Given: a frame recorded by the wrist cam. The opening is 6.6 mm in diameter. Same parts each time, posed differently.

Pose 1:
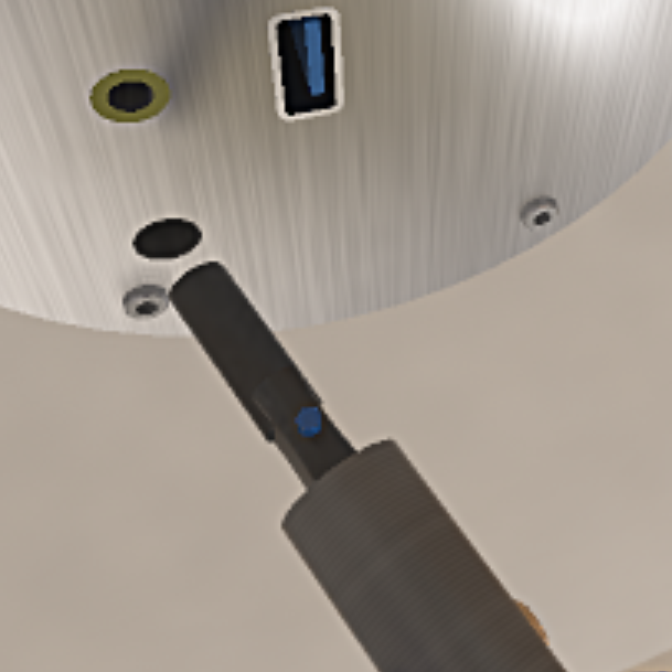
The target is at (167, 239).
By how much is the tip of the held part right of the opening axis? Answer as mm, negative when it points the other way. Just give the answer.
1.9

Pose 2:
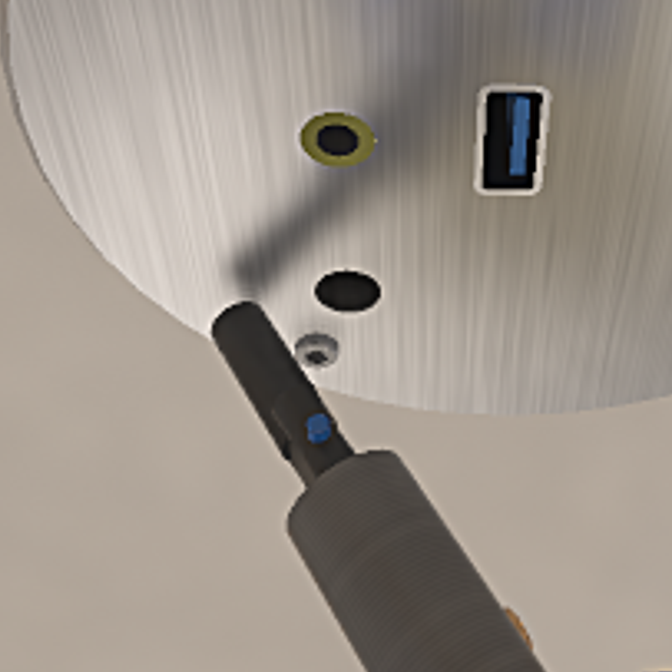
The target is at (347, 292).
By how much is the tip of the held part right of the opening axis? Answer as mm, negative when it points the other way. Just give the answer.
-10.9

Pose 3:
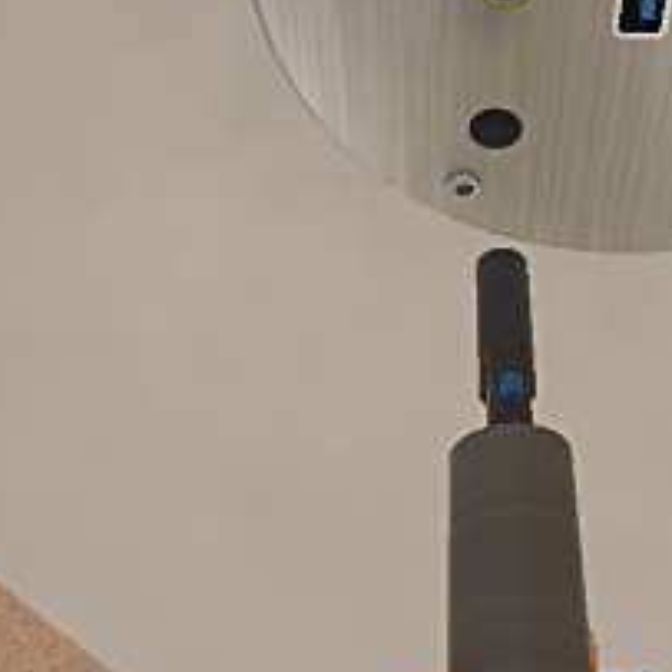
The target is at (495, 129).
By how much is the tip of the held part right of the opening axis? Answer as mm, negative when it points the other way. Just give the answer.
0.0

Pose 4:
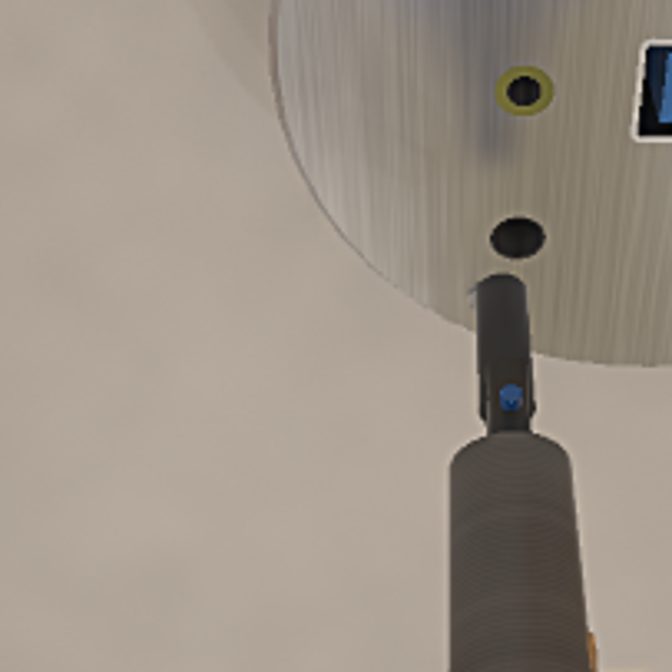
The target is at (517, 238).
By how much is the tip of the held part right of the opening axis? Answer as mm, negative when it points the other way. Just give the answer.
-2.3
